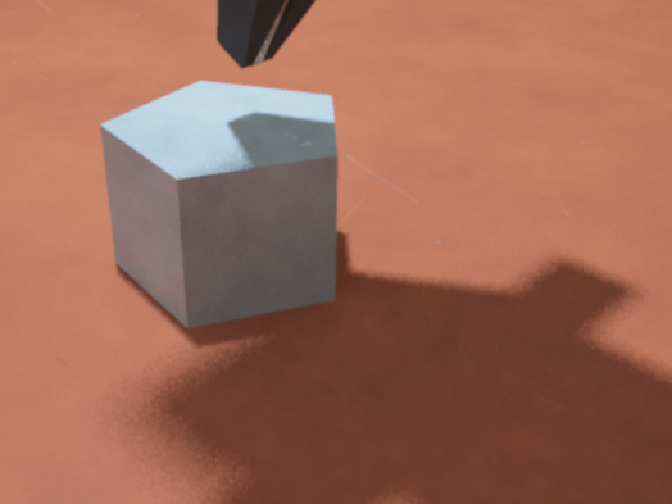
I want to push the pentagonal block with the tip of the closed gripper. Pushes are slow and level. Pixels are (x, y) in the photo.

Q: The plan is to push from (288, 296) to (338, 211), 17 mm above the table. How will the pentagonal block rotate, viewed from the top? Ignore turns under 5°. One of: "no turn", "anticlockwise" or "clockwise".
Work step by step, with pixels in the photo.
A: In the photo, it goes mostly up.
The center of mass is at (232, 195). Projected to the push's height, it's at (233, 204).
The push's line passes right of the center of mass.
Pushing up, right of the center of mass, turns it counterclockwise.
Answer: anticlockwise
